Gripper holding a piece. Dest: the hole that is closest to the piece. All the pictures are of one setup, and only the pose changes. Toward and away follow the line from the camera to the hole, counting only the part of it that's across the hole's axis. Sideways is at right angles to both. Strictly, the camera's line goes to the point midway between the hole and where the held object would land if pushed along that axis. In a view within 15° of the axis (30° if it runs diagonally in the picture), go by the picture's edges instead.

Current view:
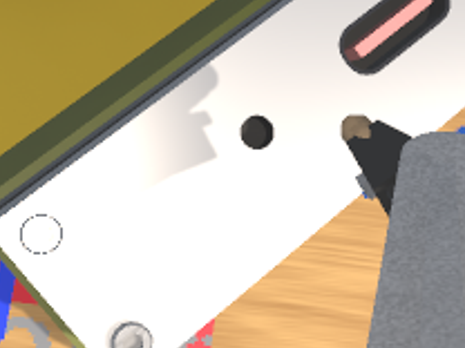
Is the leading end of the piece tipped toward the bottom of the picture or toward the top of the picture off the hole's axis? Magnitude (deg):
Up, 29 degrees

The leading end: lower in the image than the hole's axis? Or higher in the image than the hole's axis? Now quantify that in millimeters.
Higher, 0.3 mm

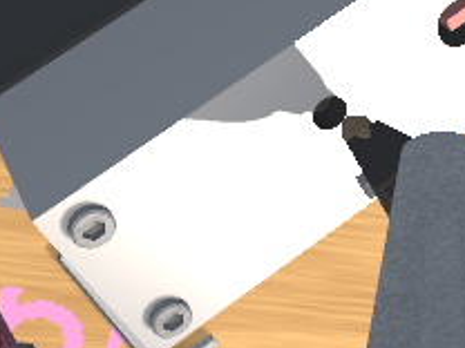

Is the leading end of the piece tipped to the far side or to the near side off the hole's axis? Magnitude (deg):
0 degrees

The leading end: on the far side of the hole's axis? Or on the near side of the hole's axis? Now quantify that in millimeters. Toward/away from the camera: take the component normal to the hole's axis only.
Far side, 1.3 mm

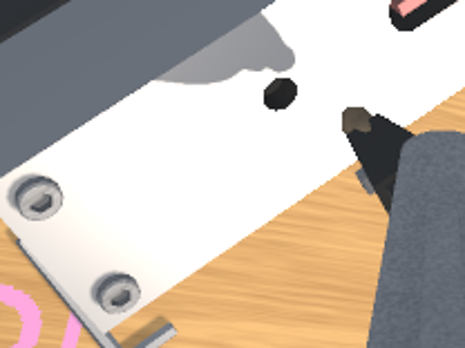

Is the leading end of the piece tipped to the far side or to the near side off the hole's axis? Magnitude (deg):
Near side, 3 degrees

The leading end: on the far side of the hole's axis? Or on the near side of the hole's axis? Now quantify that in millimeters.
Far side, 3.8 mm

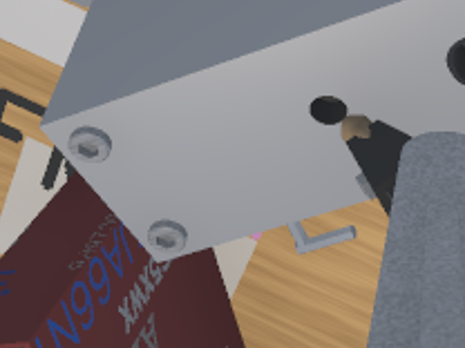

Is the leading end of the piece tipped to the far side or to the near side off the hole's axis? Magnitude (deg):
Far side, 14 degrees

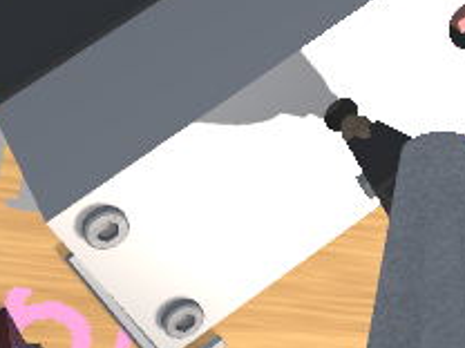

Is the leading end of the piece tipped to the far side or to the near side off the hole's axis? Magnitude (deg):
0 degrees

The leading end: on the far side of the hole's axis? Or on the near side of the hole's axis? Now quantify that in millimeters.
0.0 mm

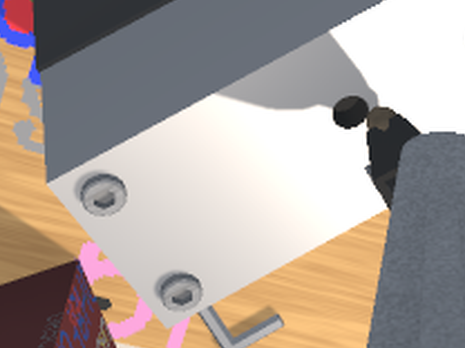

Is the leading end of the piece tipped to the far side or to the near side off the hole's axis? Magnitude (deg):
0 degrees

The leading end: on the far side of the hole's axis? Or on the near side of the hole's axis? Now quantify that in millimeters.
Far side, 1.5 mm

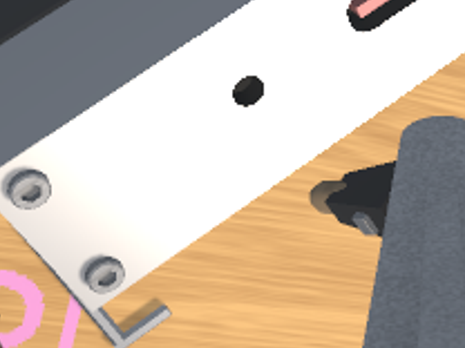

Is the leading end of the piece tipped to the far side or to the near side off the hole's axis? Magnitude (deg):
Far side, 9 degrees

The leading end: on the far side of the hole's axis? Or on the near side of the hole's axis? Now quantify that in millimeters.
Far side, 0.7 mm

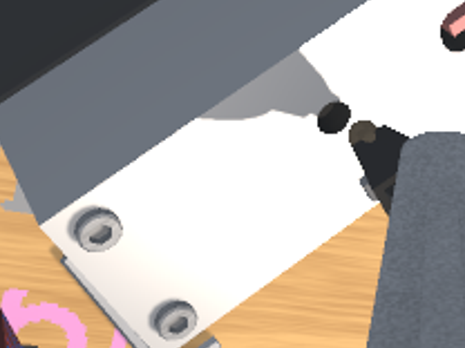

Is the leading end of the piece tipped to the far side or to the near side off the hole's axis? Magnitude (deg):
Far side, 5 degrees

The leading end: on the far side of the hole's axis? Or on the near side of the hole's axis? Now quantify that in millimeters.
Far side, 1.8 mm
